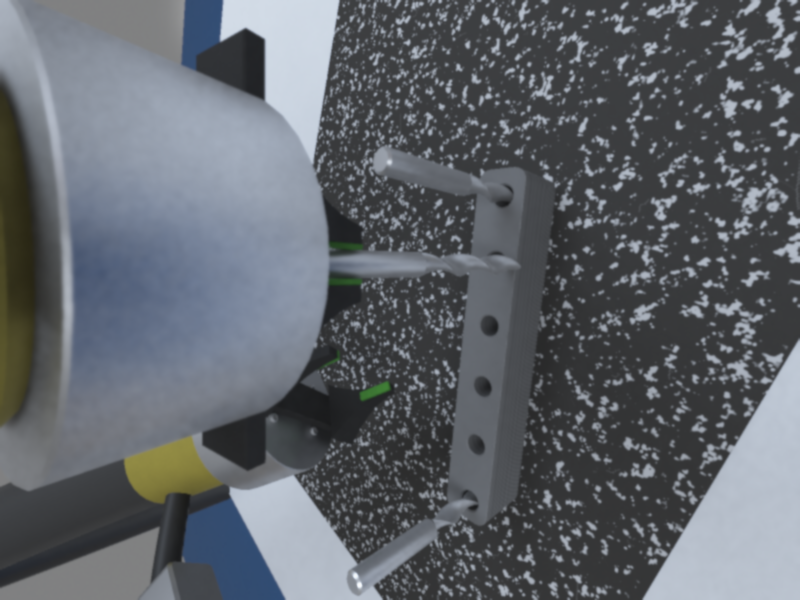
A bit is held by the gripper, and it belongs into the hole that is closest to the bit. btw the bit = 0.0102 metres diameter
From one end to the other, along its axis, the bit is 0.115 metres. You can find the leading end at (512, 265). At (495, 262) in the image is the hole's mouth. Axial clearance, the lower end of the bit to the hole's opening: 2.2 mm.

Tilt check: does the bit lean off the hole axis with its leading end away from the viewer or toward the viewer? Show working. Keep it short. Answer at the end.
If it were straight, the bit would be seen about 29° from end-on
It's seen about 35° from end-on
Its back end leans 35 - 29 = 6° away from the viewer, so its leading end points toward the viewer
So: toward
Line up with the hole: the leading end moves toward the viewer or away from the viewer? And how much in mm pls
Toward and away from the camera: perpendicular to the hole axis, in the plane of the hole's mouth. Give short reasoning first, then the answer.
Leading end at (512, 265), hole at (495, 262)
Gap along the axis ≈ 2.2 mm
Pushed straight in, it lands at (514, 265)
Its miss has a component of 19.6 px toward the viewer
Scale that way ≈ 1.69 px/mm
Offset = 19.6 / 1.69 = 11.6 mm
So: away, 11.6 mm
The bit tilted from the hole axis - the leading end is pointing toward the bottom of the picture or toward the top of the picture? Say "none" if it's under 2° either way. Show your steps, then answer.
Leading end at (512, 265)
50 mm back along its center line: (443, 264)
If it were straight, that would be at (453, 262)
The difference has a component of 2.7 px toward the bottom of the picture
At about 2.34 px/mm, that's 2.7 / 2.34 = 1.2 mm
Its back end leans asin(1.2 / 50) = 1° that way, so its leading end points toward the top of the picture
So: none
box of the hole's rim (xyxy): [486, 251, 505, 273]
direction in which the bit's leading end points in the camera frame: [0.79, -0.05, 0.61]
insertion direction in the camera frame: [0.71, -0.04, 0.70]
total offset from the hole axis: 11.6 mm
